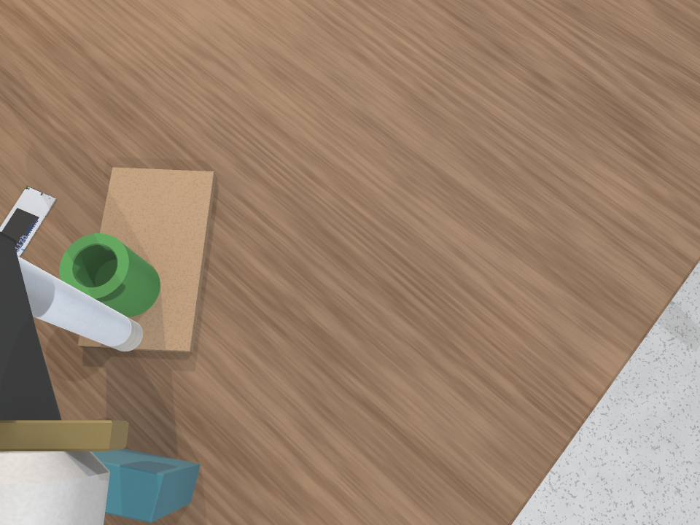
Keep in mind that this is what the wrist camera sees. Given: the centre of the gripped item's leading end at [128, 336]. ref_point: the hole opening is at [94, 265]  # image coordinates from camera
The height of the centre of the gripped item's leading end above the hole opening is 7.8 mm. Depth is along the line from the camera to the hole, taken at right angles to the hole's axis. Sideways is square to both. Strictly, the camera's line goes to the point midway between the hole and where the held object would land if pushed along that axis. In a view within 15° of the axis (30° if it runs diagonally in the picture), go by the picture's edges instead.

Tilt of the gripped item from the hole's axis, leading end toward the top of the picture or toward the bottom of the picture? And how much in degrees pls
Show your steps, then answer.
Leading end at [128, 336]
50 mm back along its center line: [69, 308]
If it were straight, that would be at [68, 313]
The difference has a component of 4.6 px toward the top of the picture
At about 3.09 px/mm, that's 4.6 / 3.09 = 1.5 mm
Its rear end leans asin(1.5 / 50) = 2° that way, so its leading end points toward the bottom of the picture
Final answer: down, 2 degrees
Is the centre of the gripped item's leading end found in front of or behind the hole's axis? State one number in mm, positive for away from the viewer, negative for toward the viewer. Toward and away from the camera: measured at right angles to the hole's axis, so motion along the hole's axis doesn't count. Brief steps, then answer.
Leading end at [128, 336], hole at [94, 265]
Gap along the axis ≈ 7.8 mm
Pushed straight in, it lands at [135, 338]
Its miss has a component of 74.0 px toward the viewer
Scale that way ≈ 2.08 px/mm
Offset = 74.0 / 2.08 = 35.6 mm
Final answer: -35.6
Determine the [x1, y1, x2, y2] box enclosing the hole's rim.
[71, 244, 116, 287]
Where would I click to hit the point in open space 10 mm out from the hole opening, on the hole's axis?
[83, 259]
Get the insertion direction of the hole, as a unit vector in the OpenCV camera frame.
[0.00, 0.29, 0.96]
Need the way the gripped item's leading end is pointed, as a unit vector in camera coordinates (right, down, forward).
[0.00, 0.32, 0.95]
